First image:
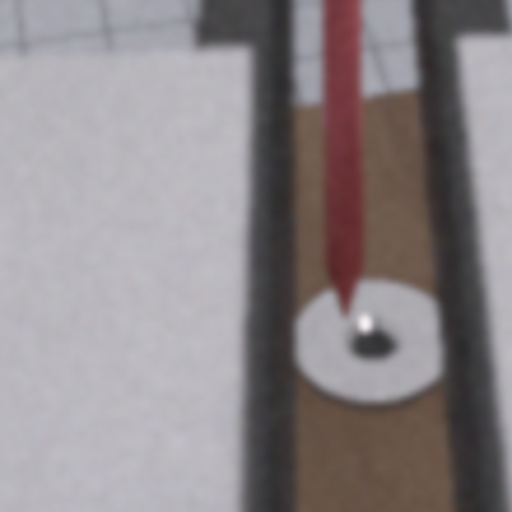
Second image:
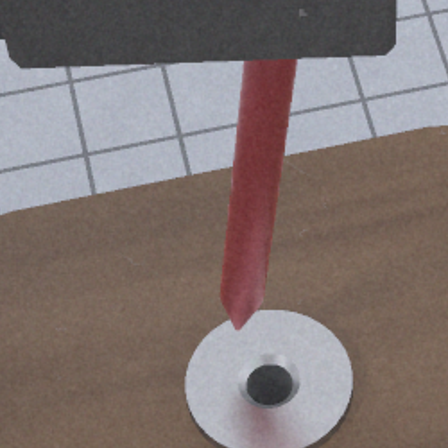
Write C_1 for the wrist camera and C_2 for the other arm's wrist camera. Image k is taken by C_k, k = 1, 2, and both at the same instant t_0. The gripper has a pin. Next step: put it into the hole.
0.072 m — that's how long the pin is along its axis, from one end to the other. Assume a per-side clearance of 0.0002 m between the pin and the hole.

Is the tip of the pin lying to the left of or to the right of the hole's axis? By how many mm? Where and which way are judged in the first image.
Left, 2.1 mm
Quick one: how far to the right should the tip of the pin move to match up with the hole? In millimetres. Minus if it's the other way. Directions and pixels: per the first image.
2.1
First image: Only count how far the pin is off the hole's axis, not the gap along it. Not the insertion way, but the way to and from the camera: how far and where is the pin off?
1.9 mm too close to the camera
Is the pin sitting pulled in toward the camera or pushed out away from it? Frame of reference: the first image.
Pulled in toward the camera, 1.9 mm.
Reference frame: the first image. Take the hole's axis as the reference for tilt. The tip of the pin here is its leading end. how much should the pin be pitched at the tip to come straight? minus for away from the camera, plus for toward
-8°
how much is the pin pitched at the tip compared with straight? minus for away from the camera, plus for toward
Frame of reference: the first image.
+8°
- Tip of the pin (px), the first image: (345, 317)
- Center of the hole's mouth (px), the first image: (373, 338)
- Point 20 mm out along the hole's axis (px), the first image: (369, 131)
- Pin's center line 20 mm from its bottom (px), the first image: (342, 81)
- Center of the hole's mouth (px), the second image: (269, 380)
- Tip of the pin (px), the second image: (237, 328)
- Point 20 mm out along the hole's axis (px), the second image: (250, 225)
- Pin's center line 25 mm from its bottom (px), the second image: (264, 114)
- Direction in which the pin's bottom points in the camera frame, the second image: [-0.17, 0.51, 0.84]
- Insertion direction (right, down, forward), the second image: [-0.04, 0.51, 0.86]
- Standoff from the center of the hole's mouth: 4.1 mm
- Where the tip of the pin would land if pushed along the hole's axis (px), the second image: (241, 357)
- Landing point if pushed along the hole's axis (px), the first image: (346, 358)
